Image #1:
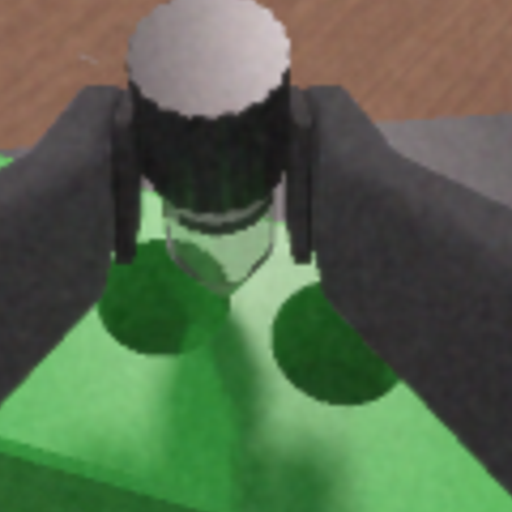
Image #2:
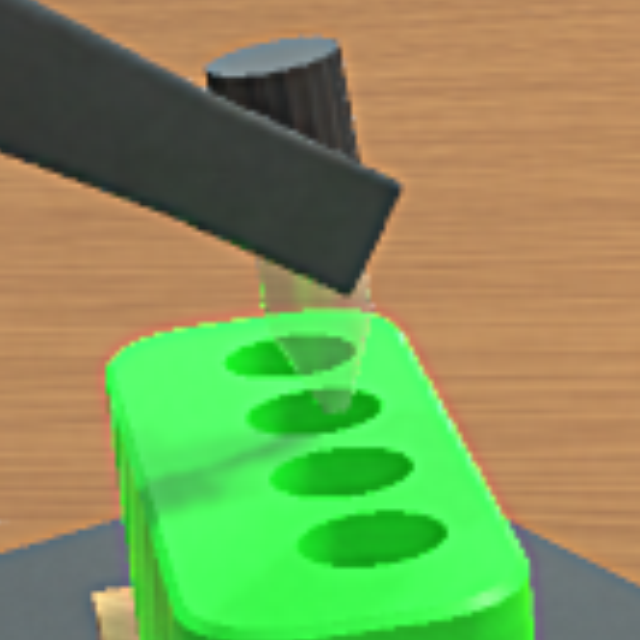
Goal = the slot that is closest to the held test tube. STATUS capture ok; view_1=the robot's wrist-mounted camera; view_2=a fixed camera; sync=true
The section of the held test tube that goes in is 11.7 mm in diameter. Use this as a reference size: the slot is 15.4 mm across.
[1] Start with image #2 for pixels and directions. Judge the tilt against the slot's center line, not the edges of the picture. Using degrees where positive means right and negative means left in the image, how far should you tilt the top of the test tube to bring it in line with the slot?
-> 4°

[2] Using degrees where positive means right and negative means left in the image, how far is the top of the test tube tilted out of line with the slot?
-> -4°

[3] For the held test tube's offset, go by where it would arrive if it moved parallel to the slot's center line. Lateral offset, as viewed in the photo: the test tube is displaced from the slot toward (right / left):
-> Right

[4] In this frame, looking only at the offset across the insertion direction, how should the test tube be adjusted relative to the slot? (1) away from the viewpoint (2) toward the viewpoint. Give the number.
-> 1

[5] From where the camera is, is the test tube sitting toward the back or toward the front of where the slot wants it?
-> front
